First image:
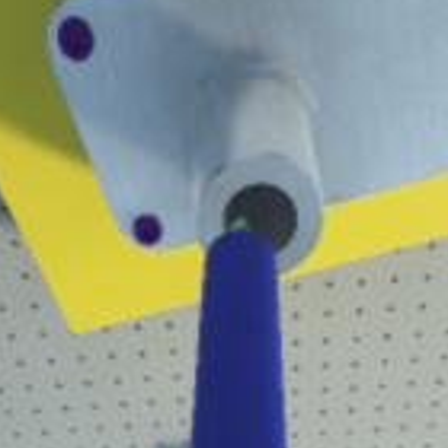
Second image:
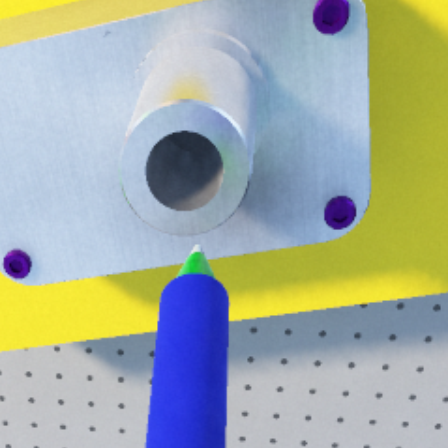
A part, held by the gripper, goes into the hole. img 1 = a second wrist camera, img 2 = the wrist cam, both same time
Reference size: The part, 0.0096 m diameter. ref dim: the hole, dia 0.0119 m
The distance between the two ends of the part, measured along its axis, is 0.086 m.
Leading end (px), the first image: (240, 222)
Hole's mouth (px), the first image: (260, 221)
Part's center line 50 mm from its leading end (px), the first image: (238, 433)
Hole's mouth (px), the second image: (184, 172)
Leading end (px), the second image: (197, 247)
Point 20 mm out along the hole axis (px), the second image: (171, 231)
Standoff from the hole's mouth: 11 mm
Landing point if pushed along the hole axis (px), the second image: (203, 214)
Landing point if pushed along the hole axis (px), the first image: (237, 181)

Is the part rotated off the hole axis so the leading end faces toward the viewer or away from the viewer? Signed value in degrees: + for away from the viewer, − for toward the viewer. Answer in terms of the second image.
-6

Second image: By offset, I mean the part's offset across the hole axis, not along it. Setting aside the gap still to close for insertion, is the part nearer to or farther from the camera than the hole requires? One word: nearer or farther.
farther

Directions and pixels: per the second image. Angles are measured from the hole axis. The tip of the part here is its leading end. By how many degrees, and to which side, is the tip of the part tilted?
4° to the left

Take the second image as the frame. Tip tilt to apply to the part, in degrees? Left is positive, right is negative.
-4°

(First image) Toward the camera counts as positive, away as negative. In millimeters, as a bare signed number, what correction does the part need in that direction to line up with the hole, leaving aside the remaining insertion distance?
-7

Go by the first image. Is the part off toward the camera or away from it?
toward
